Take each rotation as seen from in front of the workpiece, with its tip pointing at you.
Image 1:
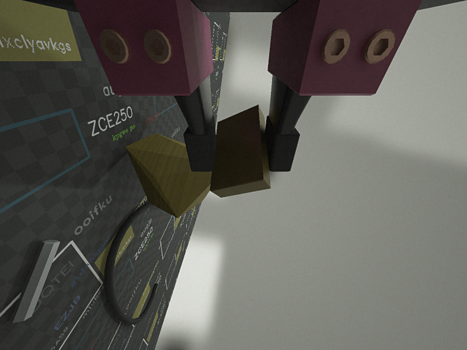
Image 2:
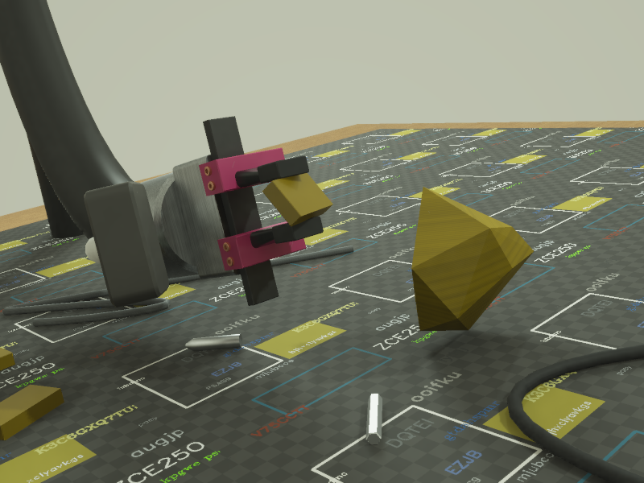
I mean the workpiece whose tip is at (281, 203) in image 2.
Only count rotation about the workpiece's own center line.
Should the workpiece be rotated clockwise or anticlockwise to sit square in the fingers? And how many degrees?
28° clockwise
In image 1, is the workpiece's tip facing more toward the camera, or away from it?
Toward
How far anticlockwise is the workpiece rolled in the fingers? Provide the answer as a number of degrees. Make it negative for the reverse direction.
28
